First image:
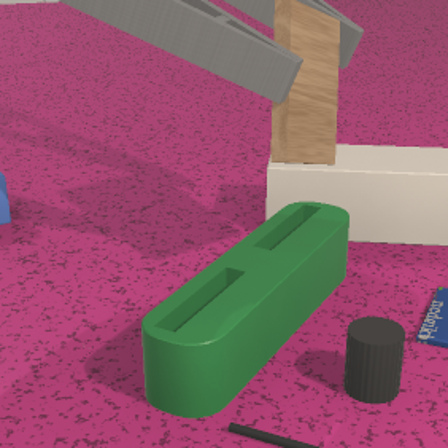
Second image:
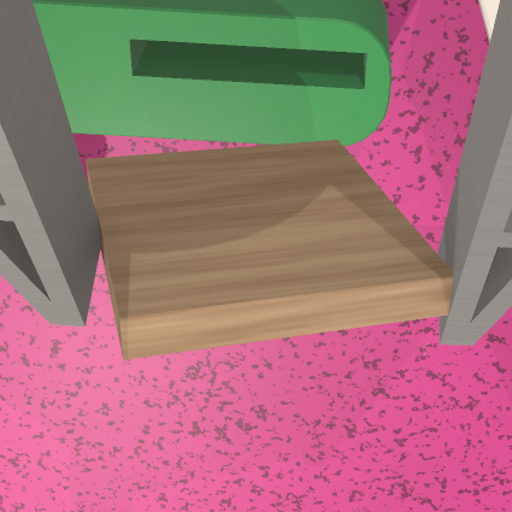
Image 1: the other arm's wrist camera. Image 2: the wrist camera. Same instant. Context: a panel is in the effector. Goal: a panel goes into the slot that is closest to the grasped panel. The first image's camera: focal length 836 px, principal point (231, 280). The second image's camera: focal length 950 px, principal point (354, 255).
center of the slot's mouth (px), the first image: (288, 225)
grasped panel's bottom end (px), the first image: (304, 163)
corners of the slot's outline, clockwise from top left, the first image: (252, 246), (304, 204), (321, 207), (271, 250)
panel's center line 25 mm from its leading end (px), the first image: (307, 94)
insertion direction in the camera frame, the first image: [0.00, 0.89, 0.46]
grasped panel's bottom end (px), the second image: (217, 164)
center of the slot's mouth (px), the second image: (248, 64)
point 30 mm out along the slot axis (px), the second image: (232, 137)
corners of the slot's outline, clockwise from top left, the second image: (129, 38), (367, 53), (364, 89), (132, 75)
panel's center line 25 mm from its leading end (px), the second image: (247, 223)
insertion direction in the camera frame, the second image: [0.00, -0.58, 0.81]
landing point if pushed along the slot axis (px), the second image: (233, 96)
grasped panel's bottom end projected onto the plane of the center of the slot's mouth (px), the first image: (302, 232)
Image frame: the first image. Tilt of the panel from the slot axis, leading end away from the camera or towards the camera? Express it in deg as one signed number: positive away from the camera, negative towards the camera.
-20
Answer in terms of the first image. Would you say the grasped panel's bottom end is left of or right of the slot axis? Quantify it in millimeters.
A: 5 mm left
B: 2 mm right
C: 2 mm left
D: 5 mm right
D
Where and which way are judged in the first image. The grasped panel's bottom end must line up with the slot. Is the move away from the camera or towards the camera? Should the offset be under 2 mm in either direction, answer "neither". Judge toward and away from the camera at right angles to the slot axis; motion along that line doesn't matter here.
away
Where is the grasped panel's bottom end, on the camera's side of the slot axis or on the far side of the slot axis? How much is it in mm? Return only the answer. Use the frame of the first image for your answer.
6 mm to the camera's side
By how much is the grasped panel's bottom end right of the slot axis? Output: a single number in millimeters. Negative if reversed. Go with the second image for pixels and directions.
-2
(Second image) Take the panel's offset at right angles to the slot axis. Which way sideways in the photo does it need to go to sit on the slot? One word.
right
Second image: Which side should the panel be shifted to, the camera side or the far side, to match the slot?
The camera side, 8 mm.
